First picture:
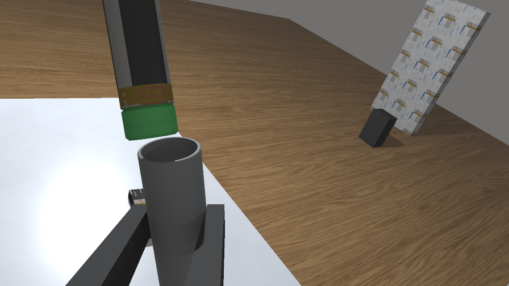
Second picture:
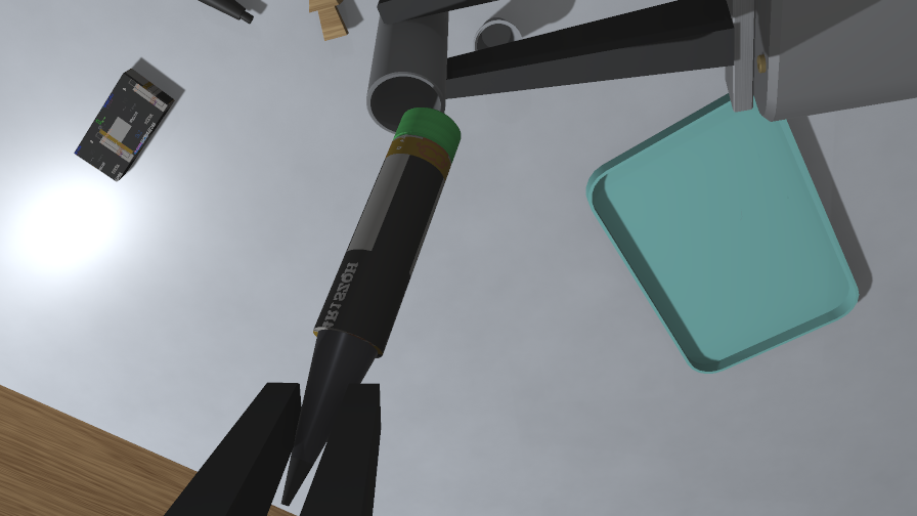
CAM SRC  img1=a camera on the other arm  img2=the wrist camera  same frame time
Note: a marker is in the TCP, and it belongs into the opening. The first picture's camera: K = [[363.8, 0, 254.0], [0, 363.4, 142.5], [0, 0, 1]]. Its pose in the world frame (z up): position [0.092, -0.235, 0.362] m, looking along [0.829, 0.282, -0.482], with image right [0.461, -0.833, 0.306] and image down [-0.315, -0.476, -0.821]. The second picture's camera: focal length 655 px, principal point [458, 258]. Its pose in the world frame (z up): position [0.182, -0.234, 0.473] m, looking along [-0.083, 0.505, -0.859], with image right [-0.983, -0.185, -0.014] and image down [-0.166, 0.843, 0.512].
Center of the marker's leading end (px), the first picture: [153, 136]
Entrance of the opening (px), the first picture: [169, 148]
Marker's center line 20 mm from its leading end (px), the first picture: [143, 78]
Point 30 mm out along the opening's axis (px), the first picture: [159, 68]
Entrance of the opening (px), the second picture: [405, 106]
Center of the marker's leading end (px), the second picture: [432, 126]
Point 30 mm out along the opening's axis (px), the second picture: [398, 177]
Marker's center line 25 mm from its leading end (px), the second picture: [404, 197]
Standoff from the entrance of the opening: 0.81 cm
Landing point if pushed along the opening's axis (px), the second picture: [433, 108]
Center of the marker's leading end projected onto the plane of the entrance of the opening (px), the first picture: [156, 158]

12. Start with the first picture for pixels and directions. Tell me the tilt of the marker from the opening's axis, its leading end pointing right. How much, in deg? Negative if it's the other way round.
1.3

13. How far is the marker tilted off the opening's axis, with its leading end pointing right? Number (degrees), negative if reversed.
1.3

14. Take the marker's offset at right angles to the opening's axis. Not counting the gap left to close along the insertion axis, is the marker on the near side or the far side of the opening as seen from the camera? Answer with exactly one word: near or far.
near

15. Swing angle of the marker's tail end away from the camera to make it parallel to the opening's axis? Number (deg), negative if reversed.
-20.1

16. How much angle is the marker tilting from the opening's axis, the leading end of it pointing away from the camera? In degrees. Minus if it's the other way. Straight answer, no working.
-20.1

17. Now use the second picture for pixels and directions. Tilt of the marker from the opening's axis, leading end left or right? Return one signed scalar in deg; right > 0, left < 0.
14.4
